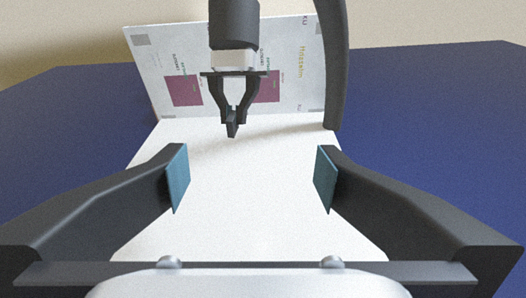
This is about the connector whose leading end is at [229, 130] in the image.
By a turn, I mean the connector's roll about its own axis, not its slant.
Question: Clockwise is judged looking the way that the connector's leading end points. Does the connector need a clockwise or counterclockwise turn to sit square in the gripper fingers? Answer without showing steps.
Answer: Clockwise

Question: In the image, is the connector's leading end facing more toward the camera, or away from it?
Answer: Toward
